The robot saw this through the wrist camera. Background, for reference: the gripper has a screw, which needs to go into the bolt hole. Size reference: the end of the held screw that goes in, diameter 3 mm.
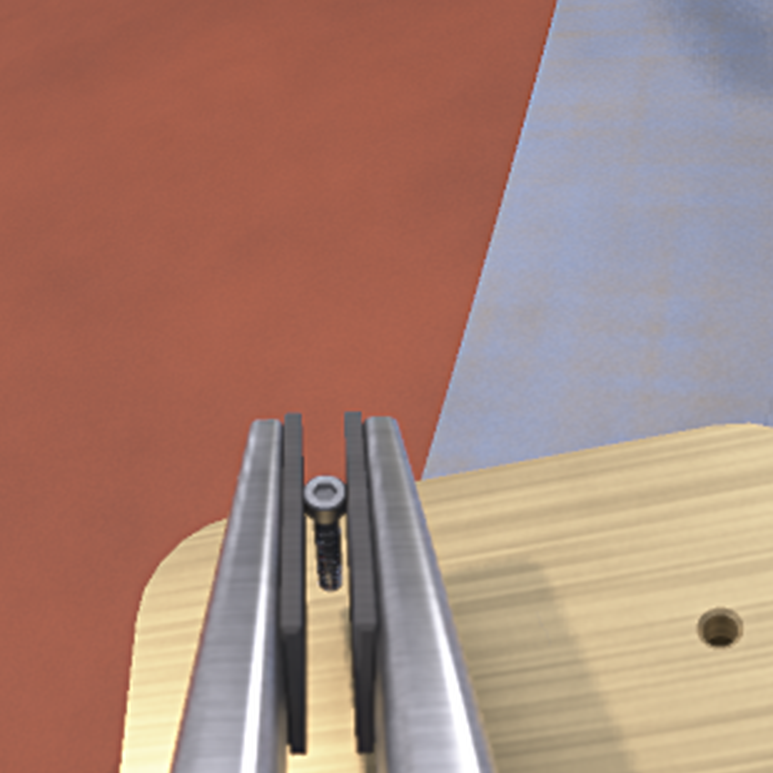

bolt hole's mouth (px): x=720, y=628
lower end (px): x=330, y=582
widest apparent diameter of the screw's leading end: 26 px
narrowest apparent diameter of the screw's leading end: 22 px
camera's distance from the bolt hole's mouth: 12.0 cm
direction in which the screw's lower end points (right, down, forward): [0.05, 0.58, 0.82]
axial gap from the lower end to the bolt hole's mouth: 0.005 m
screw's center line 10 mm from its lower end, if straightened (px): x=302, y=535
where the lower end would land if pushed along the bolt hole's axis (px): x=343, y=602
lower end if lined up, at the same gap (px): x=719, y=606
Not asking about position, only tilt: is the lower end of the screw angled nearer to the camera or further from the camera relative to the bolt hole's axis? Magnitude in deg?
3 degrees further
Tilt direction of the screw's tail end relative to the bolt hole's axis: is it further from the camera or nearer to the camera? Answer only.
nearer
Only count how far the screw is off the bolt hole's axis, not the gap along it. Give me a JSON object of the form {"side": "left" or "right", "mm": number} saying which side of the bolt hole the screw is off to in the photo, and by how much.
{"side": "left", "mm": 40}
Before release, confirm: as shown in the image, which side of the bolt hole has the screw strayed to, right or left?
Left
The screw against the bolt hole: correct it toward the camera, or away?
toward the camera
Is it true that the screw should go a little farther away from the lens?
No
